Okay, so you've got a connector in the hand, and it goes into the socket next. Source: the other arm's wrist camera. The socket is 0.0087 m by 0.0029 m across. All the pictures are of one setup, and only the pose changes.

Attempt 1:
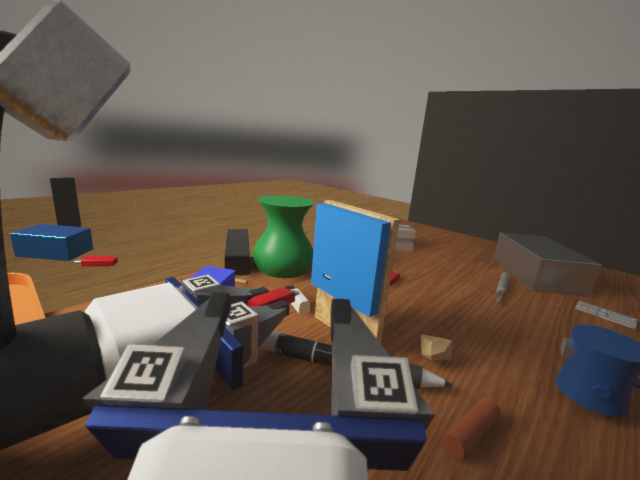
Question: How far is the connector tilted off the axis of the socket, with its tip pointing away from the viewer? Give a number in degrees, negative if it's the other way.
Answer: 8
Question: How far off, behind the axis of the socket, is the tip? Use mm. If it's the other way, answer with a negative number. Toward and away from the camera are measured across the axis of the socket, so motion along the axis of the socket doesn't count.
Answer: 3
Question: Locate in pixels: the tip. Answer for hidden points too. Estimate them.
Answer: (295, 291)
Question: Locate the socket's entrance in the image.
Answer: (326, 276)
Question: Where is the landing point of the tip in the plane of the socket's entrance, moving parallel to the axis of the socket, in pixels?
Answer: (325, 282)

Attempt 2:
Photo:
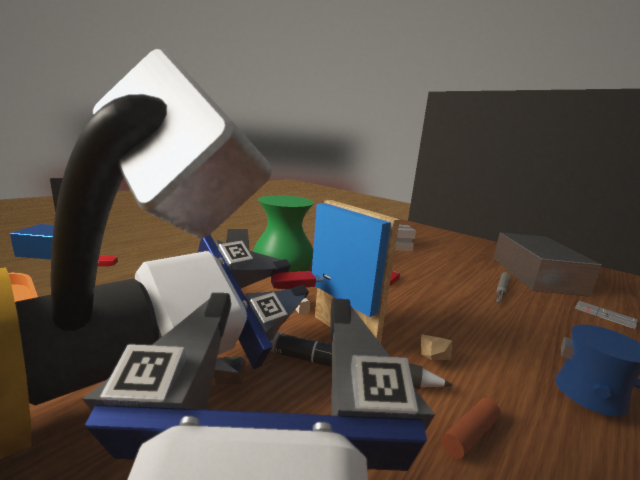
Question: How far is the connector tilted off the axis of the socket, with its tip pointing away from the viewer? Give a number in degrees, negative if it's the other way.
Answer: -19
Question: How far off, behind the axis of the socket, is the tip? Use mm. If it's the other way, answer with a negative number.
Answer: 0
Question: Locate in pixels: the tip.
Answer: (322, 278)
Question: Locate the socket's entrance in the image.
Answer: (326, 276)
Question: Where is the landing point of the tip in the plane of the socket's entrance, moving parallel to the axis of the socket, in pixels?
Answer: (326, 276)

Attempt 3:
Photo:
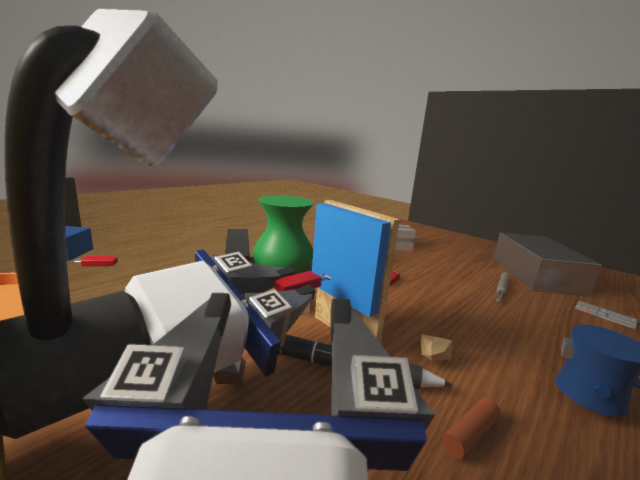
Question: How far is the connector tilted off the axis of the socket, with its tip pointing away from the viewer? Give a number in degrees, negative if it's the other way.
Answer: -2
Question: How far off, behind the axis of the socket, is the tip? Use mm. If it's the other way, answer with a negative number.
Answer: -9
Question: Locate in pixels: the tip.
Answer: (323, 276)
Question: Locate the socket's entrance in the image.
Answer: (326, 276)
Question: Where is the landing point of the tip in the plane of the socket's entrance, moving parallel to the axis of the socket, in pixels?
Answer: (333, 273)

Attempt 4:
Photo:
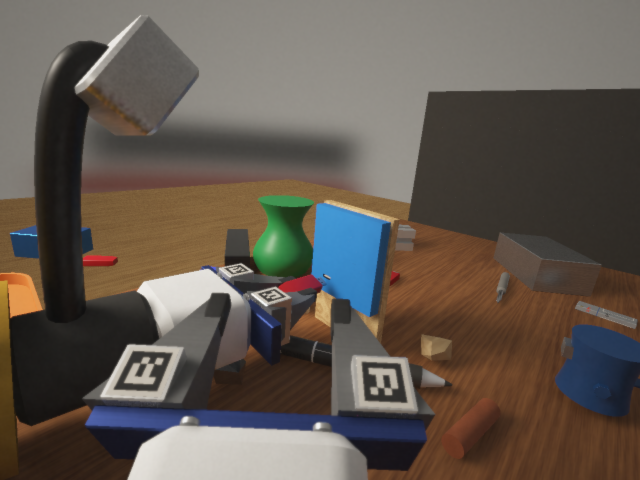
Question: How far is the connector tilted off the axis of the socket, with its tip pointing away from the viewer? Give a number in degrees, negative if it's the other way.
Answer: 1
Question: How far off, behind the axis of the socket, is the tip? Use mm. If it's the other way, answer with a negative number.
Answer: -1
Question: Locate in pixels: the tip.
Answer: (323, 281)
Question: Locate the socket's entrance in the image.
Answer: (326, 276)
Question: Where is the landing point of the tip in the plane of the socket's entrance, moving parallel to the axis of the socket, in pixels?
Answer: (328, 279)

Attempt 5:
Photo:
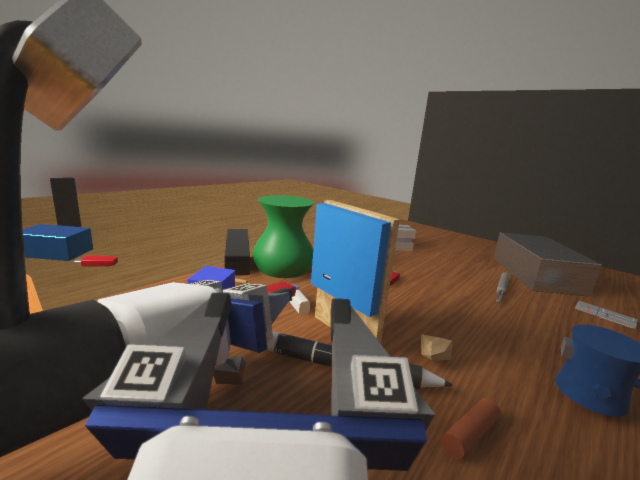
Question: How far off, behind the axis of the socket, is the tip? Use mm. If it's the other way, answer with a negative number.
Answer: 4
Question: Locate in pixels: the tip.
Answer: (296, 286)
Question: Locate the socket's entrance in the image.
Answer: (326, 276)
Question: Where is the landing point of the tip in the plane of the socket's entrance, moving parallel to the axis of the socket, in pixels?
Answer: (323, 278)

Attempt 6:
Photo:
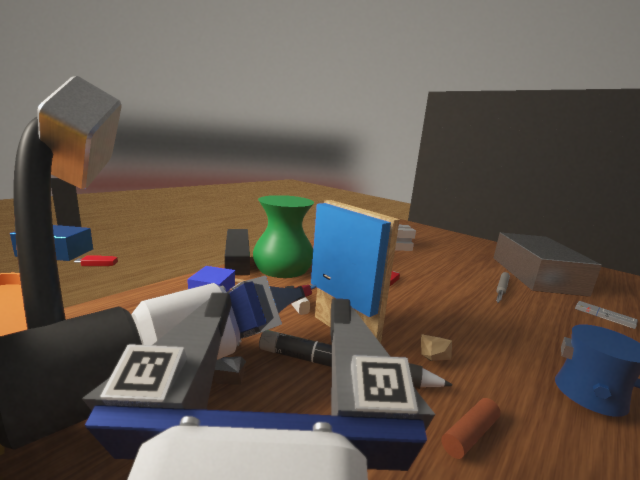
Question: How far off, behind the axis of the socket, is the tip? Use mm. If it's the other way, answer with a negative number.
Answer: 3
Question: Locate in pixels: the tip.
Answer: (313, 286)
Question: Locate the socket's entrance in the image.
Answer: (326, 276)
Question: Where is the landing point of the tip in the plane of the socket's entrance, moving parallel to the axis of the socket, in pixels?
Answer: (325, 282)

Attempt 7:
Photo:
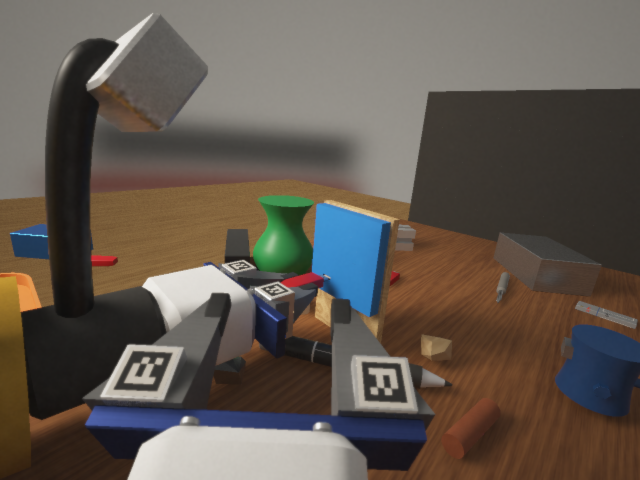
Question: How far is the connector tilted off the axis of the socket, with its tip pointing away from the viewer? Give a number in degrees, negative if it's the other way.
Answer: 0
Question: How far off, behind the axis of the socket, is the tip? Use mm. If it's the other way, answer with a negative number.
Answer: 0
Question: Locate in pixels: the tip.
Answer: (324, 277)
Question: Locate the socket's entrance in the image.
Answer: (326, 276)
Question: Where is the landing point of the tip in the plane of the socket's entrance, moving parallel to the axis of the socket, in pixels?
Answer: (326, 276)

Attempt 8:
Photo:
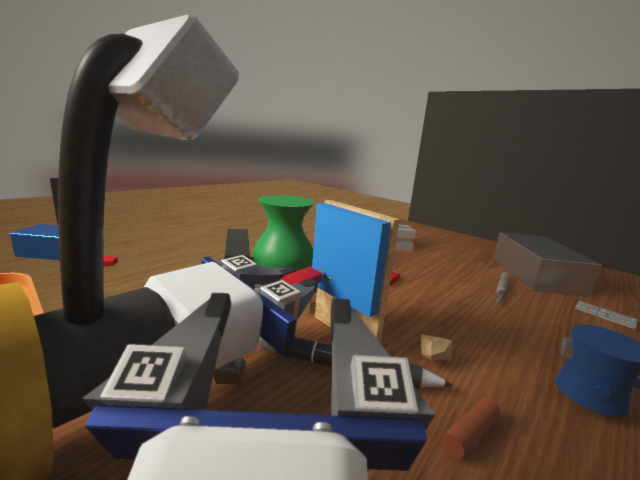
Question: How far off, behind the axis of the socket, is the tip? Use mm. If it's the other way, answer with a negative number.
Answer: 2
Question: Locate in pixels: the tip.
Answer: (322, 271)
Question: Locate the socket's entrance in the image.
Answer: (326, 276)
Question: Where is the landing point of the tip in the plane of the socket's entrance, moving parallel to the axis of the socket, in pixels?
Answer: (323, 271)
